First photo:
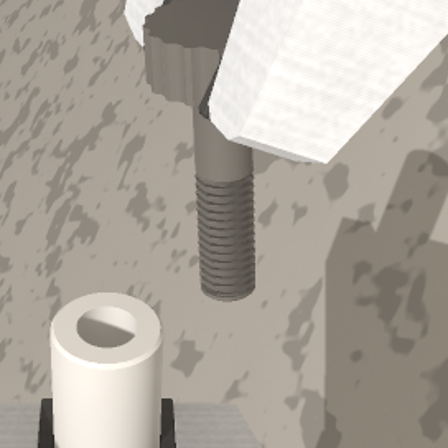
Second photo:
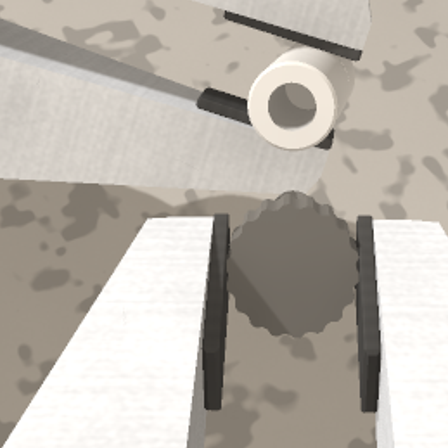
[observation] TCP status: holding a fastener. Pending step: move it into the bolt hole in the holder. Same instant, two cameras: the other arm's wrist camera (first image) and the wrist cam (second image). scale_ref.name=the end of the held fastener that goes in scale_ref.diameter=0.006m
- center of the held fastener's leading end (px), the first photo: (227, 286)
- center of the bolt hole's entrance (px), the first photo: (107, 326)
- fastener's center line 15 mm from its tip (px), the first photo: (223, 161)
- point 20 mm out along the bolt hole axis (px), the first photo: (107, 166)
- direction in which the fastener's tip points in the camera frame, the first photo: [0.08, 0.86, 0.50]
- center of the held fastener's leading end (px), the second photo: (292, 212)
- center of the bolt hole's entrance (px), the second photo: (292, 106)
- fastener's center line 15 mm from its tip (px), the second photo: (292, 239)
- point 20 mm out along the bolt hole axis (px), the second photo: (269, 135)
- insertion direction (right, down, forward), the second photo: [0.14, -0.10, 0.99]
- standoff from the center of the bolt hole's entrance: 2 mm
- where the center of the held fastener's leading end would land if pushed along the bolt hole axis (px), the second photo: (294, 209)
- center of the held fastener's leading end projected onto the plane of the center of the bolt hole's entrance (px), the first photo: (227, 298)

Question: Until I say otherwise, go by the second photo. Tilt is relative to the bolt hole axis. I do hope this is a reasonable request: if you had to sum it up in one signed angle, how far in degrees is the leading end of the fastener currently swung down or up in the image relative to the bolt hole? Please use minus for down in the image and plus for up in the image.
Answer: -2°

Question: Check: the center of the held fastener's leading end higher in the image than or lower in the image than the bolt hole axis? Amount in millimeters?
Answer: 14 mm lower

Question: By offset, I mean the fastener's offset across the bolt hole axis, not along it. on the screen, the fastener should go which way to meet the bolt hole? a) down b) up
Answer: b

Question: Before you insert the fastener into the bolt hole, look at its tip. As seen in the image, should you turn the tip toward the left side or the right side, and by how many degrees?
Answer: The right side, 7 degrees

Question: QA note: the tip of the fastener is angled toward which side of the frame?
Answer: Left

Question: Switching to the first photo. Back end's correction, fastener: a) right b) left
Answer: a

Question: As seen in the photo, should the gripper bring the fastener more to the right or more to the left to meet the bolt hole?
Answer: It should bring it more to the left.

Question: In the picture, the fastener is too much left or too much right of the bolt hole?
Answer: Too much right
